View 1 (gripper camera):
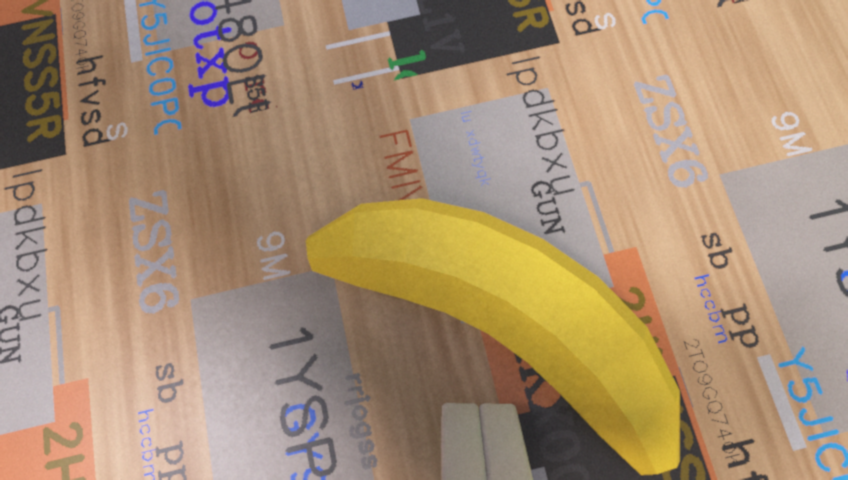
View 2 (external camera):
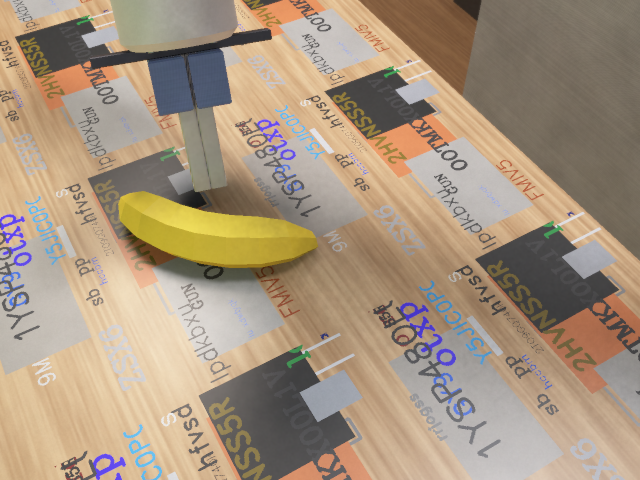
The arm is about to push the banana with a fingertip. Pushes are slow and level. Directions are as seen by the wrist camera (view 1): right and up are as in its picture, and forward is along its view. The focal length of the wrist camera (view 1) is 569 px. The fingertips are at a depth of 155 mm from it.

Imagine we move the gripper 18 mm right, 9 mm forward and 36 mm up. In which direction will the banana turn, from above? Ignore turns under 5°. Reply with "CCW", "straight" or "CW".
CCW
